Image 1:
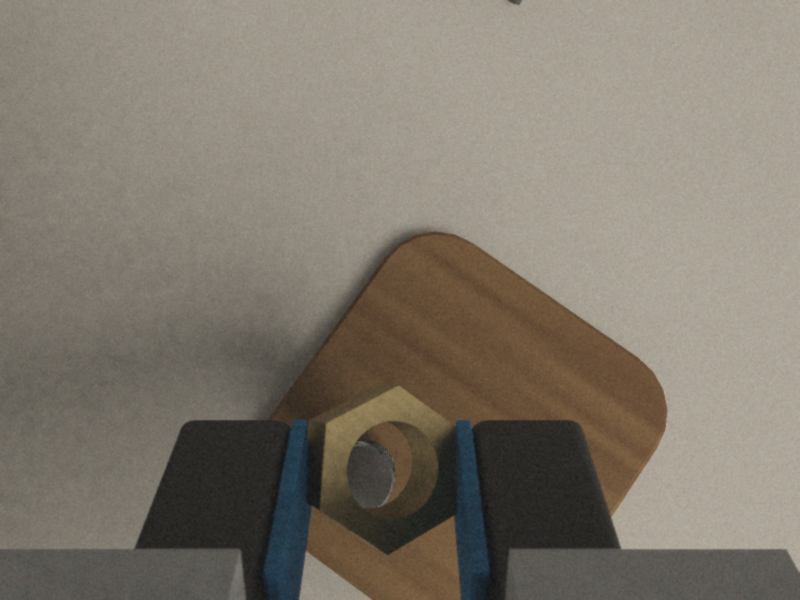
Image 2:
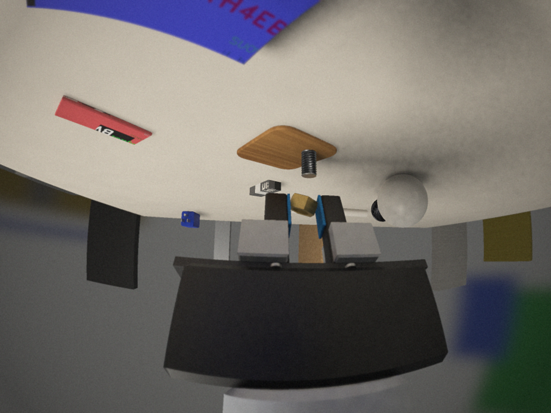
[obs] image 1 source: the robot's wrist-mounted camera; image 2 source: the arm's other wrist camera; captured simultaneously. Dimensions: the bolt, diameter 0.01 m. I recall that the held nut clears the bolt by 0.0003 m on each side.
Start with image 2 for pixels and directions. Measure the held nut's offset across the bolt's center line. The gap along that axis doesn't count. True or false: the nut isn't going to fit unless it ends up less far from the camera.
True
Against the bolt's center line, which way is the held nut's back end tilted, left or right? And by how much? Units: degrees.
19.0° left
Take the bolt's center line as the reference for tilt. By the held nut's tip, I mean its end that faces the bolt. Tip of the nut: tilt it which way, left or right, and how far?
19.0° to the left
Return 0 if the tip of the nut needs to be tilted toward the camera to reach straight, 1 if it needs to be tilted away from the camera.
0
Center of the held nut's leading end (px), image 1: (370, 463)
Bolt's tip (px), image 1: (358, 479)
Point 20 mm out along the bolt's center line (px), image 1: (350, 494)
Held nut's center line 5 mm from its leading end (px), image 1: (383, 466)
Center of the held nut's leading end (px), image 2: (305, 199)
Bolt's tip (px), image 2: (309, 176)
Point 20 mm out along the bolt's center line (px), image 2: (309, 207)
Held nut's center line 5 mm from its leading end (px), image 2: (302, 206)
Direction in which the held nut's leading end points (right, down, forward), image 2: [0.36, -0.91, 0.18]
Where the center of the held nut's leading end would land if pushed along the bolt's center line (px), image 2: (305, 177)
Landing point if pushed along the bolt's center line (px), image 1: (373, 456)
